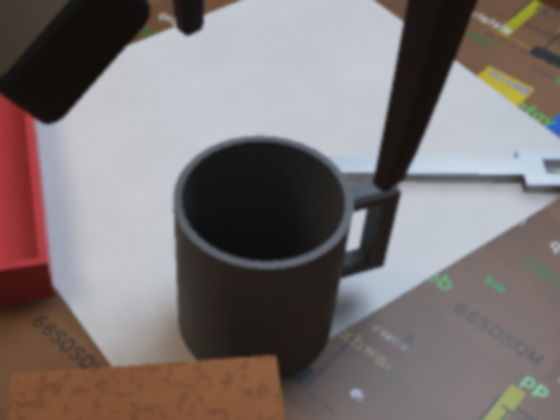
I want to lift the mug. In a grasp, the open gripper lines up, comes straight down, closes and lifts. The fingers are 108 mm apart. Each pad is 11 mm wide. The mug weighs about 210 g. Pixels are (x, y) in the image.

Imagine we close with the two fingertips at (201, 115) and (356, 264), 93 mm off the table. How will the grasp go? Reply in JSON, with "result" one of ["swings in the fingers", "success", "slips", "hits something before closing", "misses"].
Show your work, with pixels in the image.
Way in: clear.
Between the pads: nothing. They close 4 mm short of it.
Answer: {"result": "misses"}
